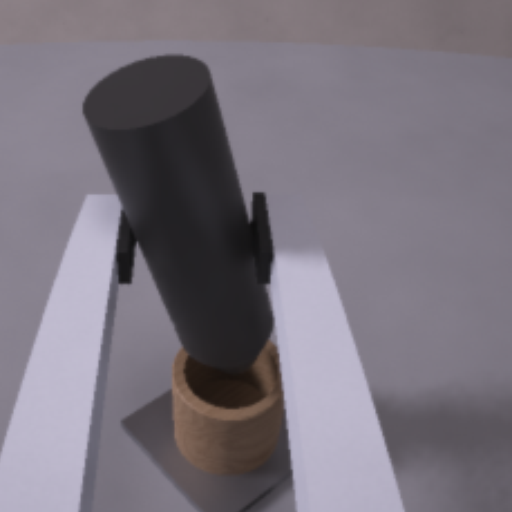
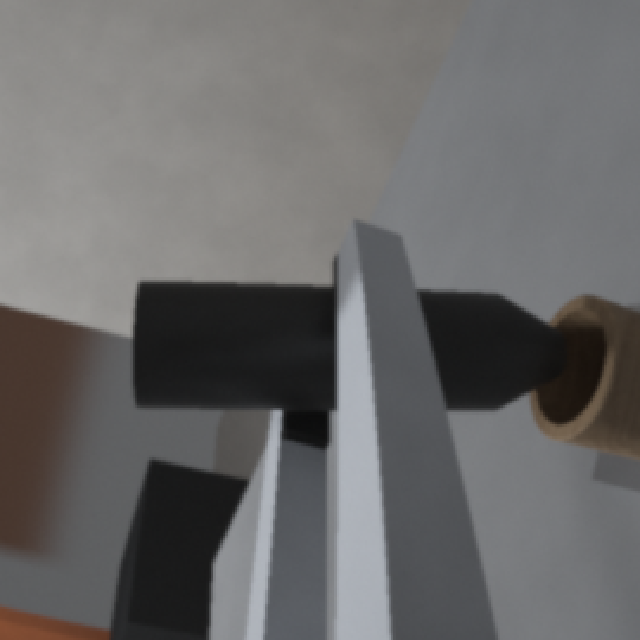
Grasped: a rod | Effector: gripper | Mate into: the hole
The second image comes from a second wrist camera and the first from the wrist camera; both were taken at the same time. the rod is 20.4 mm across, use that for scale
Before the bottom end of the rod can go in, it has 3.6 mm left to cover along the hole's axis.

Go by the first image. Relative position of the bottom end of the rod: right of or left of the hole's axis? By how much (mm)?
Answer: 1.3 mm right
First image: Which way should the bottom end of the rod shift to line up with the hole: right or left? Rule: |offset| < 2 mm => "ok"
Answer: ok
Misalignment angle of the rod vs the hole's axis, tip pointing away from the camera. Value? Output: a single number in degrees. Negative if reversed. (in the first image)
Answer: 5
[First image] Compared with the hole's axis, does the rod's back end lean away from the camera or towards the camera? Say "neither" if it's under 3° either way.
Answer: Towards
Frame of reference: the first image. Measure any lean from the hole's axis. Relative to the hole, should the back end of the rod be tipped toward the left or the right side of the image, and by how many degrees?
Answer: Toward the right side, 13 degrees
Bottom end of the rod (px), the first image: (237,358)
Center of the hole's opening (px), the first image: (230,370)
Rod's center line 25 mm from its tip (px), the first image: (212,287)
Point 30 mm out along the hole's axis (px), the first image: (236,276)
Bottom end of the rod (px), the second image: (555,353)
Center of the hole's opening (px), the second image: (569,366)
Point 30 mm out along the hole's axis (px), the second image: (420,322)
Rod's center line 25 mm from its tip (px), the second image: (421,350)
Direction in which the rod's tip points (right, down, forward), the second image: [0.99, 0.02, 0.16]
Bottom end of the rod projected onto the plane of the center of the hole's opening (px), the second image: (572,358)
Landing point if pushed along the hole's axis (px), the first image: (236,368)
